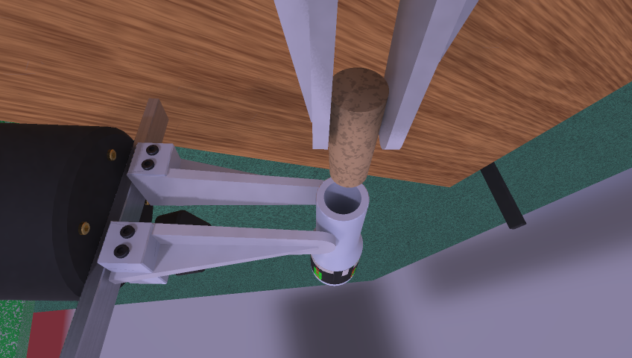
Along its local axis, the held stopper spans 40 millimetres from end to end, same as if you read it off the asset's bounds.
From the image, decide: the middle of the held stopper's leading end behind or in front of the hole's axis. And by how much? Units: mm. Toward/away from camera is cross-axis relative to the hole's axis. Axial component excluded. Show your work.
Leading end at [348, 170], hole at [342, 197]
Gap along the axis ≈ 23.2 mm
Pushed straight in, it lands at [344, 200]
Its miss has a component of 3.0 px toward the viewer
Scale that way ≈ 2.1 px/mm
Offset = 3.0 / 2.1 = 1.4 mm
So: 1.4 mm in front
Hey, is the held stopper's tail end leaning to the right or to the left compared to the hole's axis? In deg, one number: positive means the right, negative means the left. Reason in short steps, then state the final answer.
Leading end at [348, 170]
30 mm back along its center line: [355, 115]
If it were straight, that would be at [356, 115]
The difference has a component of 1.7 px to the left
At about 3.5 px/mm, that's 1.7 / 3.5 = 0.5 mm
Its tail end leans asin(0.5 / 30) = 1° that way, so its leading end points to the right
So: -1
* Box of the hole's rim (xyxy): [323, 181, 361, 214]
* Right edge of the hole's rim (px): [361, 199]
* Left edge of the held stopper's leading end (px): [329, 168]
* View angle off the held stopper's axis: 32°
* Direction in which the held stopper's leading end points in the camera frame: [0.02, 0.51, 0.86]
